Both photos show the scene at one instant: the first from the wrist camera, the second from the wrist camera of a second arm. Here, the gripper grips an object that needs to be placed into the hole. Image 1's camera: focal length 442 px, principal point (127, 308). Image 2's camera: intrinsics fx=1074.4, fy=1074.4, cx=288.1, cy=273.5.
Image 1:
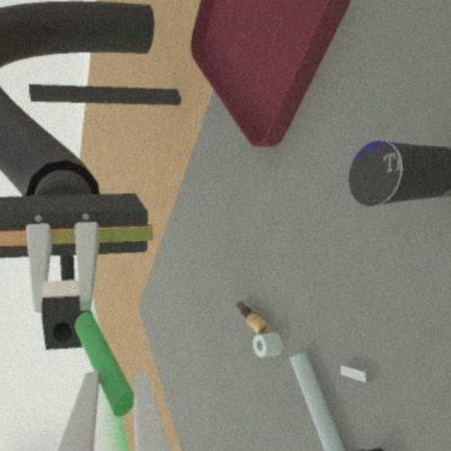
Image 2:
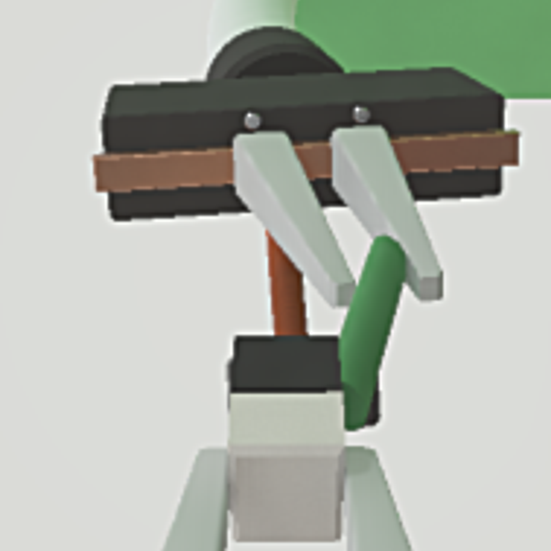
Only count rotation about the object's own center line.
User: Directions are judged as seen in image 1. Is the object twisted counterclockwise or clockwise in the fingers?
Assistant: clockwise
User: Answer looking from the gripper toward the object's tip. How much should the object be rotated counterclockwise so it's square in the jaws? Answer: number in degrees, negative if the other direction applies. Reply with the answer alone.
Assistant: 21
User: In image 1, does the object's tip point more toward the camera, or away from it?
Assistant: away
